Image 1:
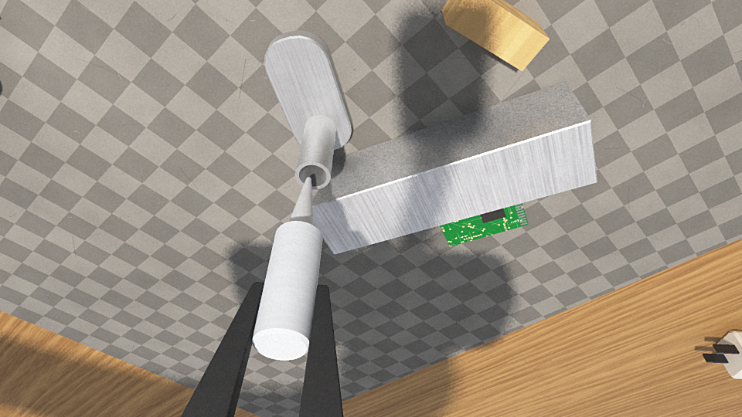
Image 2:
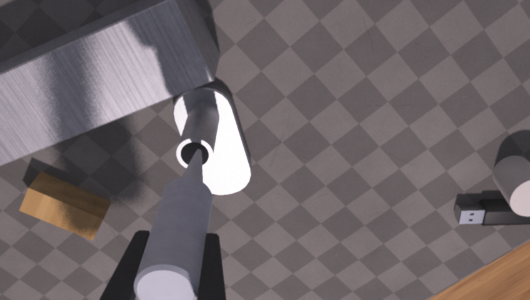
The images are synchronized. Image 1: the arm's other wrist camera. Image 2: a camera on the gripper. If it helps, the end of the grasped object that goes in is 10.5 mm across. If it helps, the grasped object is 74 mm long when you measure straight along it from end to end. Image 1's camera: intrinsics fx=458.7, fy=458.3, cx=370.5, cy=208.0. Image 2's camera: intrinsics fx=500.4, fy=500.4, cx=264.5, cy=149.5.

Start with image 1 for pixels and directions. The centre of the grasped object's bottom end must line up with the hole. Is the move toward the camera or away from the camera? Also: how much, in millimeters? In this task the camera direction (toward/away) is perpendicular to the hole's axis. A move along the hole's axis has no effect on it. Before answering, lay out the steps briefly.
Image 1: tip at [308, 179], hole at [312, 176]
Image 2: tip at [199, 151], hole at [194, 154]
Let g be the gap along the axis, d the offset away from image 1's camera, and s the offset to the right in image 1
s ≈ -1.4 mm
In image 1 it looks 1.5 mm out along the axis: 0.64 g + 0.77 d = 1.5
In image 2 it looks -1.6 mm out along the axis: 0.5 g - 0.86 d + 0.05 s = -1.6
Solving: g = 0.1 mm, d = 1.8 mm
Answer: Toward, 1.8 mm

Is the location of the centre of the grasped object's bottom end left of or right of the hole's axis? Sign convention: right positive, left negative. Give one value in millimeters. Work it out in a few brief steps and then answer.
Tip at [308, 179], hole at [312, 176]
Gap along the axis ≈ 0.2 mm
Pushed straight in, it lands at [308, 178]
Its miss has a component of 3.5 px left
Scale that way ≈ 2.54 px/mm
Offset = 3.5 / 2.54 = 1.4 mm
Answer: -1.4

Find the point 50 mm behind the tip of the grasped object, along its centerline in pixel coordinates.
[292, 278]

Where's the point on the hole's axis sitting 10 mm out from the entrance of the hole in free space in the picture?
[310, 192]

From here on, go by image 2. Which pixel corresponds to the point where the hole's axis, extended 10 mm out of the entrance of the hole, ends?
[191, 167]

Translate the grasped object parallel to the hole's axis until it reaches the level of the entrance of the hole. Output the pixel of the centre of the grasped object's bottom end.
[199, 151]

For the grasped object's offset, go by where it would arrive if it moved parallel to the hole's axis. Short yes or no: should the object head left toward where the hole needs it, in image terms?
Yes

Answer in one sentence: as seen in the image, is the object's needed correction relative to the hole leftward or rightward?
Its needed correction is leftward.

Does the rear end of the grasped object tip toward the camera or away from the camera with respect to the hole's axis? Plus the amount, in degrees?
0 degrees
